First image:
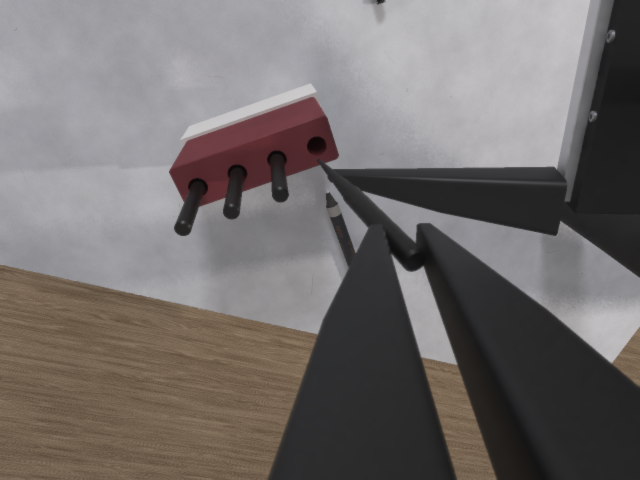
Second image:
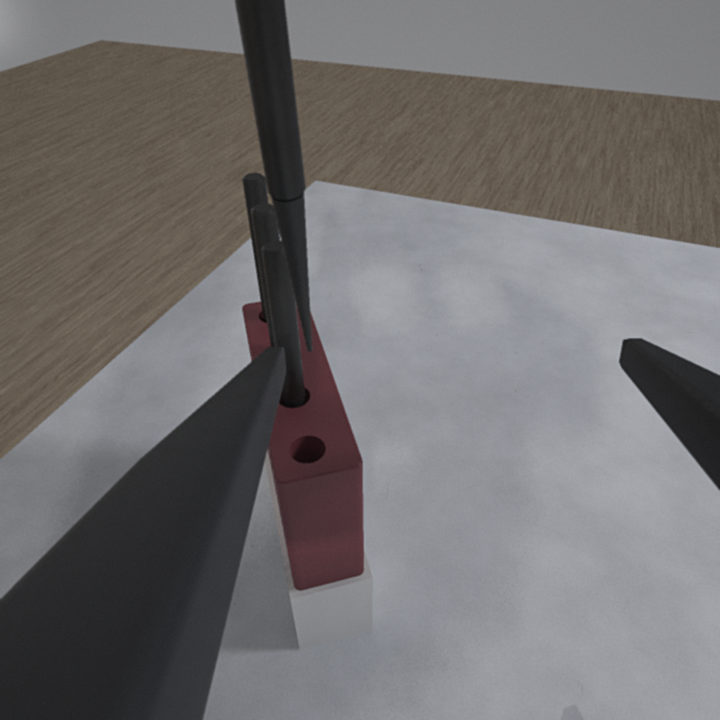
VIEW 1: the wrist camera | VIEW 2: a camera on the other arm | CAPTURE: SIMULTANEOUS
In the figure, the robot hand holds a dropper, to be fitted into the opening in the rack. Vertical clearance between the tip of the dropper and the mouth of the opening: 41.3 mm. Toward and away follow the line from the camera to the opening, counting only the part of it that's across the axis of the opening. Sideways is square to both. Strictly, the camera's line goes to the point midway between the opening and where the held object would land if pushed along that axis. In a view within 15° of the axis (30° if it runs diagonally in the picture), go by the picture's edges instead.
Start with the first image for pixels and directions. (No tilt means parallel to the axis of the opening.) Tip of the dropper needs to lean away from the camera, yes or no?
Yes

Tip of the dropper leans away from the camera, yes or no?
No

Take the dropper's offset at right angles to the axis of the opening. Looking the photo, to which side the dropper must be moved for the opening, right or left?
Right

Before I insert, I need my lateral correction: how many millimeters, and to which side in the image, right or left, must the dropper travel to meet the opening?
2 mm, right

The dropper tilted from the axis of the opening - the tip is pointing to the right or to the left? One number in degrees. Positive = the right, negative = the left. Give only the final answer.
-9

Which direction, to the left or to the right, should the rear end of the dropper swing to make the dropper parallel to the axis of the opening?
Left

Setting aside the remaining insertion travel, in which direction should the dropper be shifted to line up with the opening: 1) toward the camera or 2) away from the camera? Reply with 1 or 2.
2

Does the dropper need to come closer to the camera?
No.

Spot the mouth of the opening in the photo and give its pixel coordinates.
(316, 146)

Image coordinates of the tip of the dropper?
(318, 159)

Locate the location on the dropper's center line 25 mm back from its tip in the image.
(331, 173)

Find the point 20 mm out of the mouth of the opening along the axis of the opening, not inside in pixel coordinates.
(320, 154)

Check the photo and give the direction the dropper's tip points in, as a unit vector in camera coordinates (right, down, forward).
[-0.28, -0.43, 0.86]

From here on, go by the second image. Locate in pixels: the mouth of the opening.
(307, 449)

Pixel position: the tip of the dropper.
(309, 350)

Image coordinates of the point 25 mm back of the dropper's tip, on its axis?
(301, 288)

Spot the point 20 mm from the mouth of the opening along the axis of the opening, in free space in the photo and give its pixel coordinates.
(303, 408)

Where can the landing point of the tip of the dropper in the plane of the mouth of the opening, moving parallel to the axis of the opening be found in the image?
(318, 441)

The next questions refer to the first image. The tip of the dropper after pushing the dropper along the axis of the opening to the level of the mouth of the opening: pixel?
(311, 141)

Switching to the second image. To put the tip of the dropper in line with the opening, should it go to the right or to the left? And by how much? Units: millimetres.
4 mm left

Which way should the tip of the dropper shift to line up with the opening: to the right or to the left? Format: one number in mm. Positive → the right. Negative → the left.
-4
